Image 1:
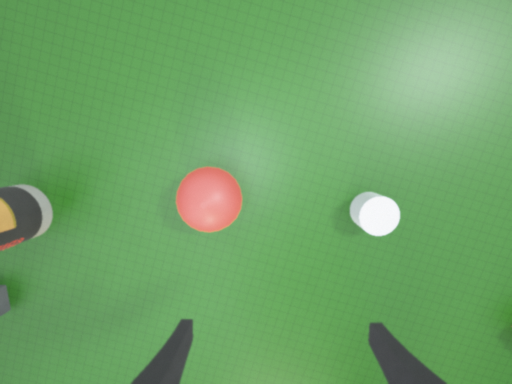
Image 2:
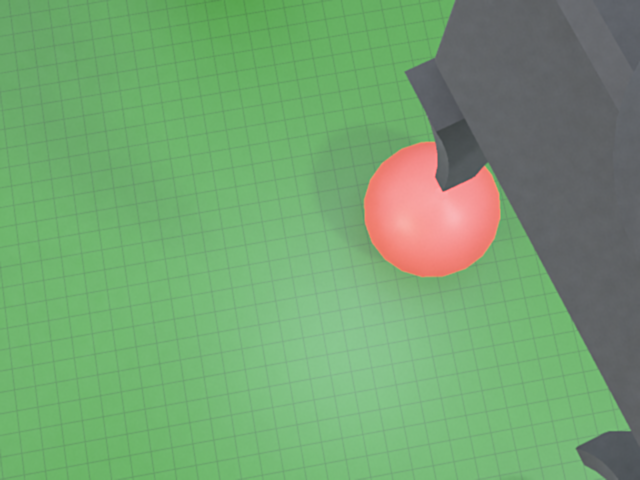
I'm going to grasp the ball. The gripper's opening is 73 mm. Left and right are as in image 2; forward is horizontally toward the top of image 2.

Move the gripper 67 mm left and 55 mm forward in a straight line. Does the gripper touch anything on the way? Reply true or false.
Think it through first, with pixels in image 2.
Path of the gripper's tip: (523, 309) to (266, 104)
Height above the table: 192 mm to 192 mm
Nothing is in the way.
Answer: false
